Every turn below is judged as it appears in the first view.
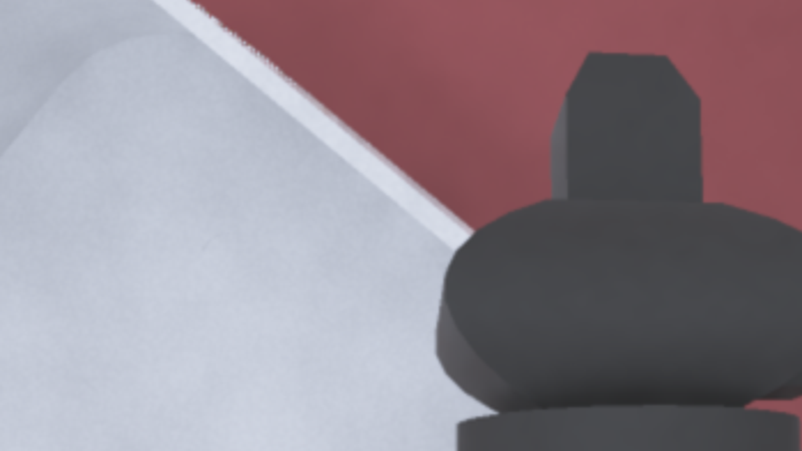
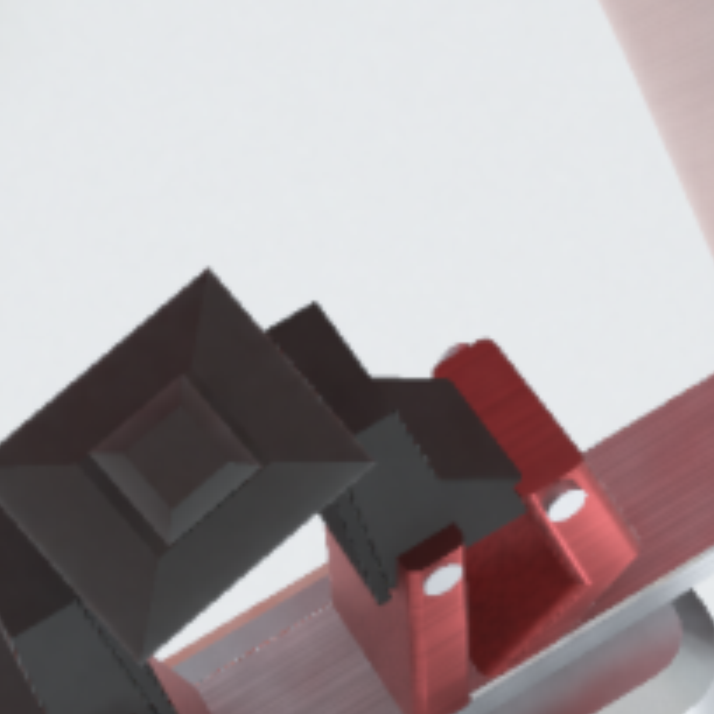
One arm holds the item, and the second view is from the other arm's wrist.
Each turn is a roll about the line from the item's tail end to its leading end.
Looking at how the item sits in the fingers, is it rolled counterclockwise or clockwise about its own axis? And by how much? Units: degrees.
10 degrees clockwise
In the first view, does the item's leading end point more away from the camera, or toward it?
Away
